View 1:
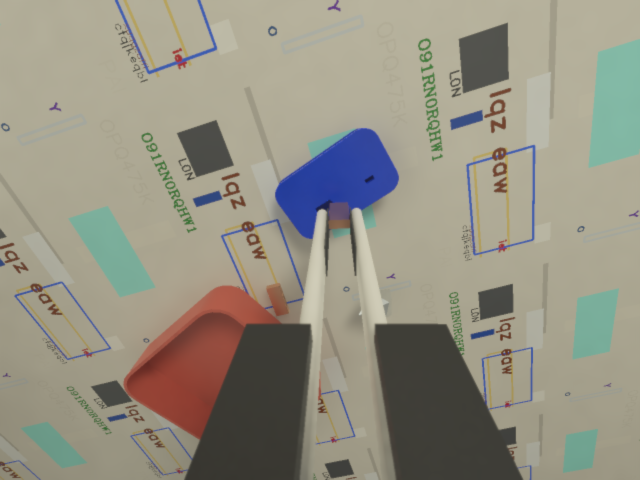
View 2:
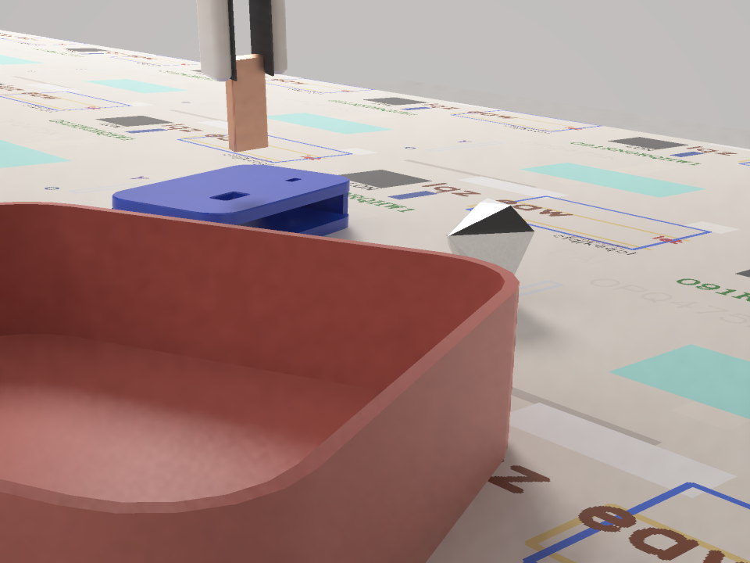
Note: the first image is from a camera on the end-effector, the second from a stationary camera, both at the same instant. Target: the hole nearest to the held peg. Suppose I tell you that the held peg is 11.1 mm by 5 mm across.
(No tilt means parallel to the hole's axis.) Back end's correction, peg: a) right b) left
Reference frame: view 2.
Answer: a

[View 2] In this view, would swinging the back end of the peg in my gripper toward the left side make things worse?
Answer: Yes

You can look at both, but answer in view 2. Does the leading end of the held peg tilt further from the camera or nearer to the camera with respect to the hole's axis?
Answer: Further

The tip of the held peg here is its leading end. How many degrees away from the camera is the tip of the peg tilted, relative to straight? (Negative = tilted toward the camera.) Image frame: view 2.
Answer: 6°

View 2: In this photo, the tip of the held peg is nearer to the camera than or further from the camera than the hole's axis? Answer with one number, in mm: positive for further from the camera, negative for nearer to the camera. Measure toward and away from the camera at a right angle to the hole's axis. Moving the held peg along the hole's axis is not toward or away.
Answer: 7.1

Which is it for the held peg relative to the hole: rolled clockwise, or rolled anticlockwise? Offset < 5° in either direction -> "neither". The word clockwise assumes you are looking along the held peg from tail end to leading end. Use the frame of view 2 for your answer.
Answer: Clockwise
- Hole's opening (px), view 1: (324, 208)
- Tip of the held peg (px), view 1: (338, 206)
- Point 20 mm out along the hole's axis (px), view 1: (327, 217)
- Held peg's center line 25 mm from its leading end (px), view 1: (339, 222)
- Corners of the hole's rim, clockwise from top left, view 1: (314, 209), (330, 199), (335, 207), (319, 217)
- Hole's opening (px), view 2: (230, 196)
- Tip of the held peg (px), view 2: (248, 147)
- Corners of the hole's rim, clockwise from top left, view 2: (208, 197), (233, 191), (250, 194), (226, 200)
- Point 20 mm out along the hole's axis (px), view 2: (230, 128)
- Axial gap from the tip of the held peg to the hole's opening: 13.3 mm
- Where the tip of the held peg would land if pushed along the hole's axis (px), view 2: (248, 191)
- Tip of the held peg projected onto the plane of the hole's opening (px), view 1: (336, 201)

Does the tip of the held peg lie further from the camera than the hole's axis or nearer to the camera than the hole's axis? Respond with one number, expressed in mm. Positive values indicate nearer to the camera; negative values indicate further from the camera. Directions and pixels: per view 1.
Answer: 2.2

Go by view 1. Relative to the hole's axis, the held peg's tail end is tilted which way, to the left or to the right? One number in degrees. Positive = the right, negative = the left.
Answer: -7
